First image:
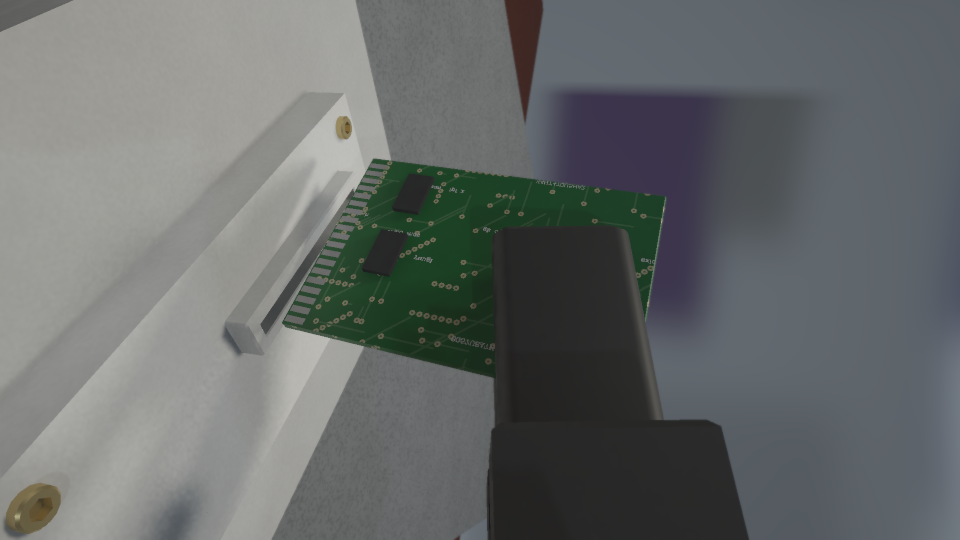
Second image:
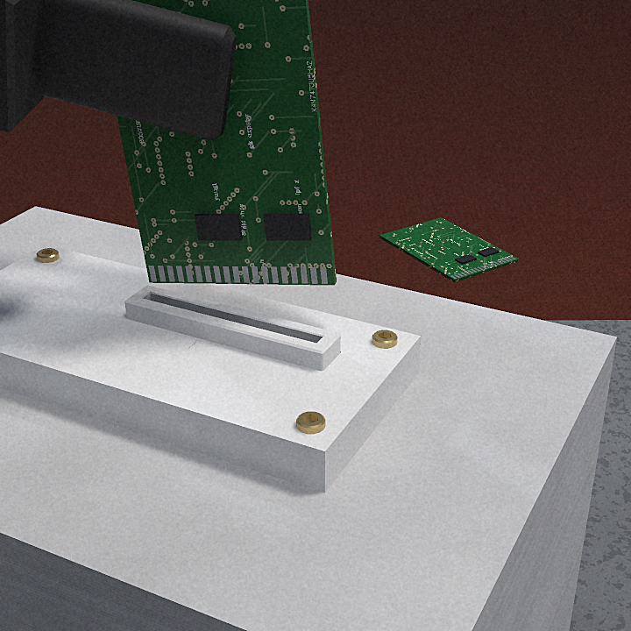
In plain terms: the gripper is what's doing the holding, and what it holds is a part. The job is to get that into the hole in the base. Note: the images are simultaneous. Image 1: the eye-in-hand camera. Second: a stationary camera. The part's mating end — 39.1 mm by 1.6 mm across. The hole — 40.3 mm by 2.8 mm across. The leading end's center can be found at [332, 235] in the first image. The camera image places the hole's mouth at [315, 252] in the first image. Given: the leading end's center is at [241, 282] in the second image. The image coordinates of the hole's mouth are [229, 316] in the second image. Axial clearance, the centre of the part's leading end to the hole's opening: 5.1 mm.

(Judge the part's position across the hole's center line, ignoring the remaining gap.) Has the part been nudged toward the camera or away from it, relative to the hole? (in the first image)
Toward it

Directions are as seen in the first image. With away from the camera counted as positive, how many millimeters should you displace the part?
3.4 mm

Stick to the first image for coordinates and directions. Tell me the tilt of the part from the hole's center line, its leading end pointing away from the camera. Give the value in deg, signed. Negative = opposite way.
4

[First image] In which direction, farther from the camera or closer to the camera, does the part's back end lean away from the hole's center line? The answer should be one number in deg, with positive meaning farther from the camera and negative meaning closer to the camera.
-4

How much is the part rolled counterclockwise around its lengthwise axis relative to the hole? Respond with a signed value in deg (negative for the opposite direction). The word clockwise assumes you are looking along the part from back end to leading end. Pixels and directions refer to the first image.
13

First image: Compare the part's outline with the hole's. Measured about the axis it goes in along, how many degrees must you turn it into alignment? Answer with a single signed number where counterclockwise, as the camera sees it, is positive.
-13 degrees

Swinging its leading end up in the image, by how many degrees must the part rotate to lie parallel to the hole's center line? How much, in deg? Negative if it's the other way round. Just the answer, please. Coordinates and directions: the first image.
-4

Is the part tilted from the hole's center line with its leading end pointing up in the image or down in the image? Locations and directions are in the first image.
up
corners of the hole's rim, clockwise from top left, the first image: [353, 187], [356, 198], [266, 335], [261, 324]
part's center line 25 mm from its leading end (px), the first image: [456, 257]
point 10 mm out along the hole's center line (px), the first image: [362, 257]
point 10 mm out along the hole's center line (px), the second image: [227, 271]
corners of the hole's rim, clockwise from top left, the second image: [142, 297], [150, 291], [322, 335], [316, 342]
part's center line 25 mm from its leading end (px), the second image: [223, 163]
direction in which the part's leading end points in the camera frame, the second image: [0.10, 0.89, 0.45]
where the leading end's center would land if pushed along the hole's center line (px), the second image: [242, 305]
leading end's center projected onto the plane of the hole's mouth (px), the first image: [308, 232]

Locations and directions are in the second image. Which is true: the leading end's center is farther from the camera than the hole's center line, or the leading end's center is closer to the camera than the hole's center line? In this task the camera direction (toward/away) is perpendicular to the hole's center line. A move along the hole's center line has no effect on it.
farther

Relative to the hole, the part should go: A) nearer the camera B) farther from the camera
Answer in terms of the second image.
A
